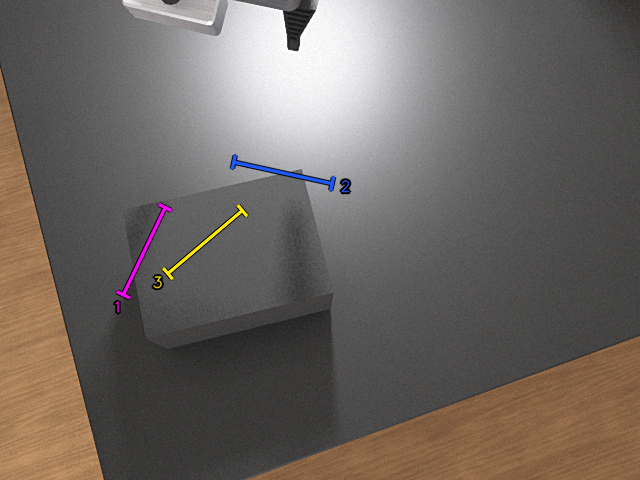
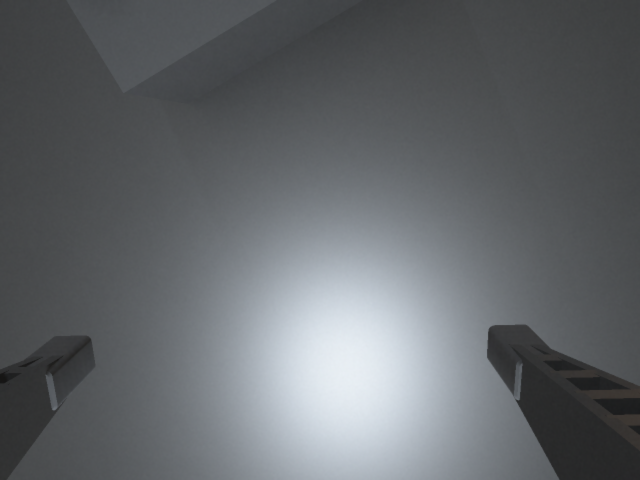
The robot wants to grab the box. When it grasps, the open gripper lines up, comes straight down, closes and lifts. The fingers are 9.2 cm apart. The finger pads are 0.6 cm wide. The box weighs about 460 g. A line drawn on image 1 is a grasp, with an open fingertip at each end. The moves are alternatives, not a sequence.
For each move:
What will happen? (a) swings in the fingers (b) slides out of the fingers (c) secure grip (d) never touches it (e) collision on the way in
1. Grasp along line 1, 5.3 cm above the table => b
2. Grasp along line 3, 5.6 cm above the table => e
